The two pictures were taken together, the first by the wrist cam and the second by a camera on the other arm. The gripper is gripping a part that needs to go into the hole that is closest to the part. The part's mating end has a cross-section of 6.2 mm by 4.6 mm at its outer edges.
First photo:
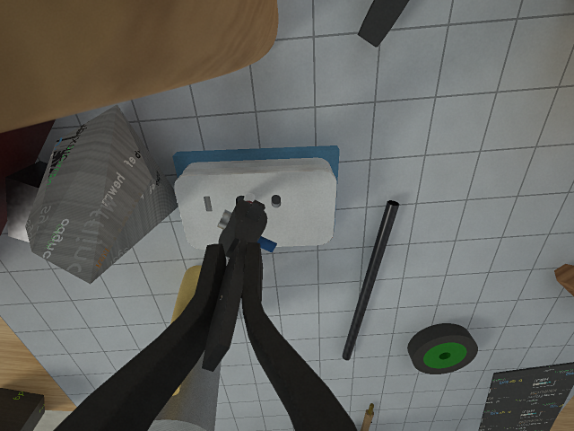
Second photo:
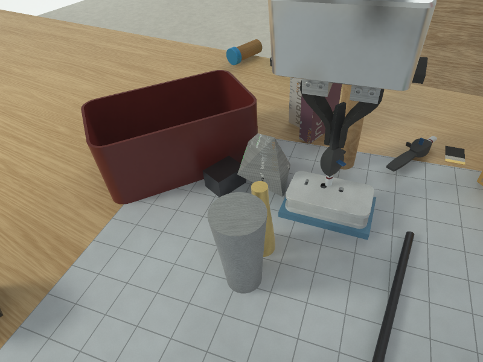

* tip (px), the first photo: [249, 199]
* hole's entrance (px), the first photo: [242, 202]
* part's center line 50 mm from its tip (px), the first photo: [232, 277]
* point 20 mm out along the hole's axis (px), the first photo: [236, 227]
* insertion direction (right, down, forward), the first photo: [-0.02, -0.51, 0.86]
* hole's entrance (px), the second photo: [323, 185]
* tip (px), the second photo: [328, 184]
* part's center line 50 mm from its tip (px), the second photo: [336, 133]
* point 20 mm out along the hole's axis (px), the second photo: [326, 167]
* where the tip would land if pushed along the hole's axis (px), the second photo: [328, 185]
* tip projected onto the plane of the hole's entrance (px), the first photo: [249, 198]
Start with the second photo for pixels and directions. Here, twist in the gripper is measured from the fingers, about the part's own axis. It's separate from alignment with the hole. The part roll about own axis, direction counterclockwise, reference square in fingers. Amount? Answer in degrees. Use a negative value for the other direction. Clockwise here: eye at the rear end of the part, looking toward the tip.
-31
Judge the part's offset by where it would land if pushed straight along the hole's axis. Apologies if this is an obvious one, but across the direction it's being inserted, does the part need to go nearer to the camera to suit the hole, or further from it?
nearer
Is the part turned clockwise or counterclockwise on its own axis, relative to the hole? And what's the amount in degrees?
clockwise, 31 deg
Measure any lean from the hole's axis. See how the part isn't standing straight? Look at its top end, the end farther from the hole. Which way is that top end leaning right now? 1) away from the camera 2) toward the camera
1
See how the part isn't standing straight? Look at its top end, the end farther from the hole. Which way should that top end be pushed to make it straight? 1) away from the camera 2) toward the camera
2
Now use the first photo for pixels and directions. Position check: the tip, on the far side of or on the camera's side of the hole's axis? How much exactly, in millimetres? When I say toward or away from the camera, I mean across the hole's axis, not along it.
camera's side, 2.8 mm
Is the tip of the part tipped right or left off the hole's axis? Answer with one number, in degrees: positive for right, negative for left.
1
